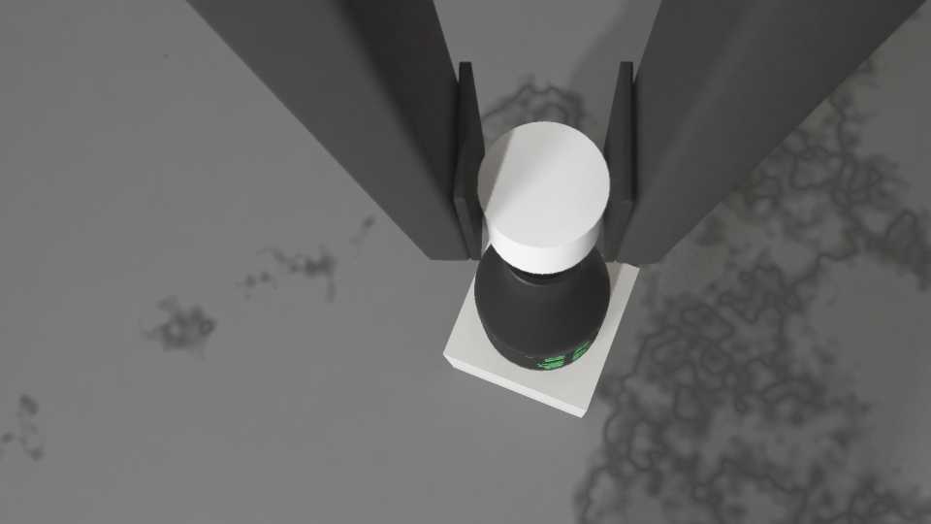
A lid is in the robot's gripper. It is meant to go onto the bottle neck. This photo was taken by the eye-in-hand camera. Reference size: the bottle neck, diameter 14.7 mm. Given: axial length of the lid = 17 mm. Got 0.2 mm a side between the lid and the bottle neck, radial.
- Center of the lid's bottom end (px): (543, 217)
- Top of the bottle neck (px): (542, 246)
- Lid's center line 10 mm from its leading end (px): (543, 198)
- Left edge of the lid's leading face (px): (485, 218)
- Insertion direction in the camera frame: [0.08, 0.22, 0.97]
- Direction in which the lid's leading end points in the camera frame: [0.08, 0.22, 0.97]
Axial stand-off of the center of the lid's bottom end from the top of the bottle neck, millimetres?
Unclear when looking along the axis: about 4 to 22 mm. A look from the side would settle it.
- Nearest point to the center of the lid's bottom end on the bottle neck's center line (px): (543, 217)
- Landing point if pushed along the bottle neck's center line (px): (542, 246)
